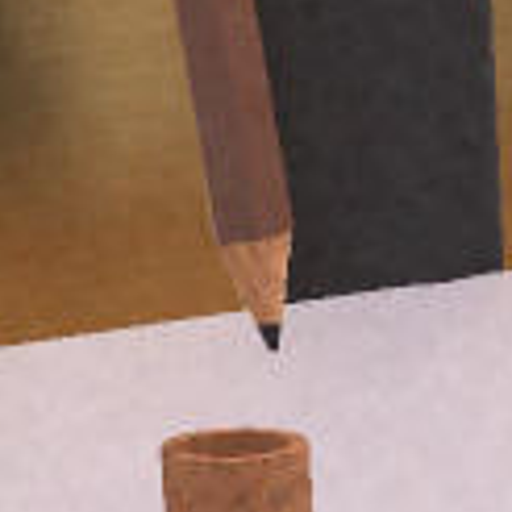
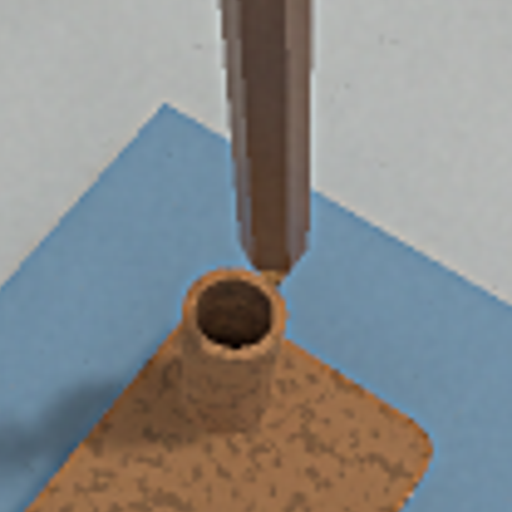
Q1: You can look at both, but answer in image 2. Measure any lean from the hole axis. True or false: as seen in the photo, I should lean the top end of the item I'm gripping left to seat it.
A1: False
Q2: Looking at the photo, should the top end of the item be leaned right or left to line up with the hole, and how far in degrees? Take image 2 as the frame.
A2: Right, 6°
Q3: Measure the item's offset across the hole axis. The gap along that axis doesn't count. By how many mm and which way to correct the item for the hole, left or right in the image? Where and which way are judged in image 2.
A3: 6 mm left
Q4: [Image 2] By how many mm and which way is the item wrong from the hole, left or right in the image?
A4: 6 mm right
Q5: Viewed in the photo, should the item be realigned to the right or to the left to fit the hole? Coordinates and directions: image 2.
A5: Left
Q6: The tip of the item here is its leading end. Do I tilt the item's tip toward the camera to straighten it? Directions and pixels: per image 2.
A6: Yes.
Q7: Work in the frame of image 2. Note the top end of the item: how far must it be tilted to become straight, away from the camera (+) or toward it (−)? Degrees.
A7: 3°
